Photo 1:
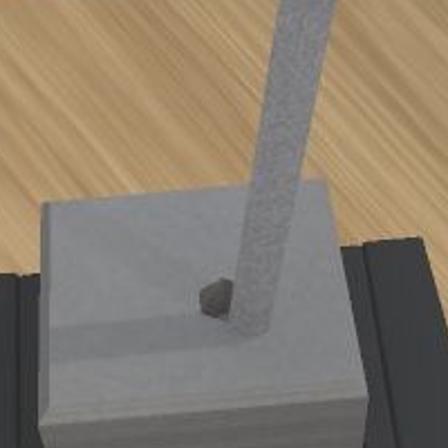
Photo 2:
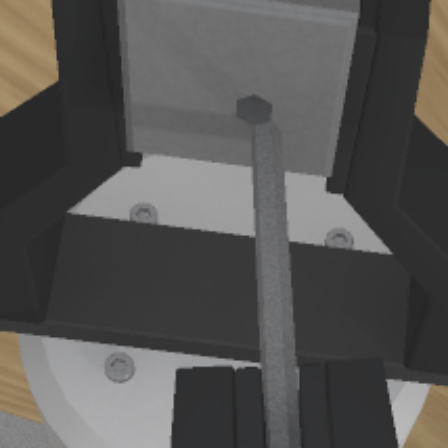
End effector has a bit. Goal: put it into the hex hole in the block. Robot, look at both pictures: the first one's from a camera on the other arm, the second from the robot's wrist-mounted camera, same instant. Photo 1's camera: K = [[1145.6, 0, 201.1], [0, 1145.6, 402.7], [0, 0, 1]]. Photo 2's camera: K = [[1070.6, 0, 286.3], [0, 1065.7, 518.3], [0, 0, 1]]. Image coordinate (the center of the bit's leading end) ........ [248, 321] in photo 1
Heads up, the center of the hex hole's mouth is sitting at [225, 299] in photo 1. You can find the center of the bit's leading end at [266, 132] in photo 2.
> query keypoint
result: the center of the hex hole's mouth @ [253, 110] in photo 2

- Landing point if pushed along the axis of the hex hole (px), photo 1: [248, 324]
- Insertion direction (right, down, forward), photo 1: [0.05, 0.58, 0.81]
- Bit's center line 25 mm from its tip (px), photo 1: [302, 25]
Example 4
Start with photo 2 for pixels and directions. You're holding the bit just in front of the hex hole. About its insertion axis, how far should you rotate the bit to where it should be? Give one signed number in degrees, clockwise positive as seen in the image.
-13°
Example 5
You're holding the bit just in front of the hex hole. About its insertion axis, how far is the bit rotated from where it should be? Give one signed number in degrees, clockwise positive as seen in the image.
+13°
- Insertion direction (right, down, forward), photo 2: [0.09, -0.90, 0.43]
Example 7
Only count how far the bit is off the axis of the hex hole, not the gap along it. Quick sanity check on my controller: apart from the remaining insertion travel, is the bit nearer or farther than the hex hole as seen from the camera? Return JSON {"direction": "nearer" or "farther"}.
{"direction": "farther"}
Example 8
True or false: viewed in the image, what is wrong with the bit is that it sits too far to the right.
True
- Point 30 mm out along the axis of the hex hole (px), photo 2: [220, 345]
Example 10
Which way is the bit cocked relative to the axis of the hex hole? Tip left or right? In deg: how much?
Left, 8°
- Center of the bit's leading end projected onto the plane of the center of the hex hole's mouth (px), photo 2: [266, 130]
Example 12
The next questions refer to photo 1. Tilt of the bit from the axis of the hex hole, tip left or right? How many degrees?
Left, 8°
